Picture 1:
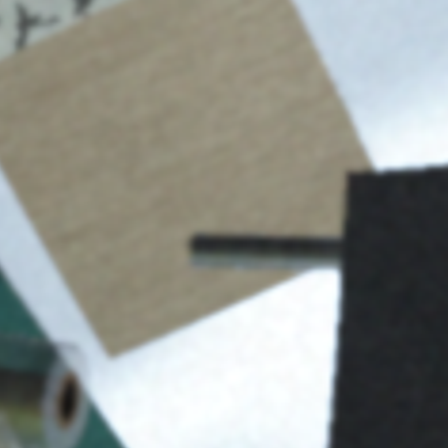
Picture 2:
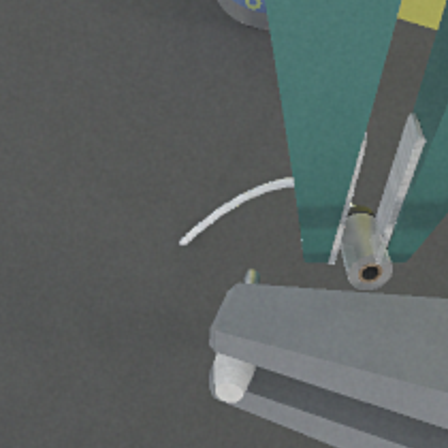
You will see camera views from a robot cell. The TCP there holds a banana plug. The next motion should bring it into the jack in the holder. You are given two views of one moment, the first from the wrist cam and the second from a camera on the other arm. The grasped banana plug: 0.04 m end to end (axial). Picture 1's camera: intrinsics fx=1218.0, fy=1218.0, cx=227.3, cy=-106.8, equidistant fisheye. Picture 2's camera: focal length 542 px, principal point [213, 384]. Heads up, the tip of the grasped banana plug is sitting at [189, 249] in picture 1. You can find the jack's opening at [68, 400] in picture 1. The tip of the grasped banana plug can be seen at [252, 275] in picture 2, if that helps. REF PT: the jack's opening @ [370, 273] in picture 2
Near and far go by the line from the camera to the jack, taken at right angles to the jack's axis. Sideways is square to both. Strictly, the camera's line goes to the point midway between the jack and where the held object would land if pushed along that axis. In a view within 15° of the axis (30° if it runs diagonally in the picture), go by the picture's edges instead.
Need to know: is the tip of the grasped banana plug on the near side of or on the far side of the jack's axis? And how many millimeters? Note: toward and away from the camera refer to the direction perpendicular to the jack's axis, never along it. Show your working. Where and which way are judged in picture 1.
Picture 1: tip at [189, 249], jack at [68, 400]
Picture 2: tip at [252, 275], jack at [370, 273]
Let g be the gap along the axis, d the offset away from picture 1's camera, and s the offset downward in picture 1
s ≈ -17.3 mm
In picture 1 it looks 10.9 mm out along the axis: 0.92 g + 0.38 d + 0.03 s = 10.9
In picture 2 it looks -8.8 mm out along the axis: 0.63 g - 0.69 d - 0.36 s = -8.8
Solving: g = 2.5 mm, d = 24.0 mm
Final answer: 24.0 mm to the far side
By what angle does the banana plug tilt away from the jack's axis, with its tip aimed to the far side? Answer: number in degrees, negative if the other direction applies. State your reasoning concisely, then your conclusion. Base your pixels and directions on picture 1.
Tip at [189, 249]
10 mm back along its center line: [277, 252]
If it were straight, that would be at [275, 256]
The difference has a component of 3.3 px to the far side
At about 2.23 px/mm, that's 3.3 / 2.23 = 1.5 mm
Its rear end leans asin(1.5 / 10) = 9° that way, so its tip points to the near side
Final answer: -9
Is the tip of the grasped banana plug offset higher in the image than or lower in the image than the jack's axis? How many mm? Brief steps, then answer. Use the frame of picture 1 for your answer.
Tip at [189, 249], jack at [68, 400]
Gap along the axis ≈ 2.4 mm
Pushed straight in, it lands at [169, 247]
Its miss has a component of 163.8 px toward the top of the picture
Scale that way ≈ 9.47 px/mm
Offset = 163.8 / 9.47 = 17.3 mm
Final answer: 17.3 mm higher
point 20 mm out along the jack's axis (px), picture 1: [274, 429]
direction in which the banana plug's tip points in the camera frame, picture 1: [-0.99, 0.00, 0.13]
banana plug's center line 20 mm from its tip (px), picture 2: [242, 326]
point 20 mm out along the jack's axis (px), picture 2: [386, 327]
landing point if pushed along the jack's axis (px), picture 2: [252, 269]
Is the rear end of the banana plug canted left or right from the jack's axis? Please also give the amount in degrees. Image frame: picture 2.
8° left
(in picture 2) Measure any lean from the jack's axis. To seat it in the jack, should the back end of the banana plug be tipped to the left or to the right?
right
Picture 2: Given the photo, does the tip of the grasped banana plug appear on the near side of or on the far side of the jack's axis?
near side
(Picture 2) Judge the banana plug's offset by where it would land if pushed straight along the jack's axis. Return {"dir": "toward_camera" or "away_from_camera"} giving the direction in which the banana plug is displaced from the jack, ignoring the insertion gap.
{"dir": "toward_camera"}
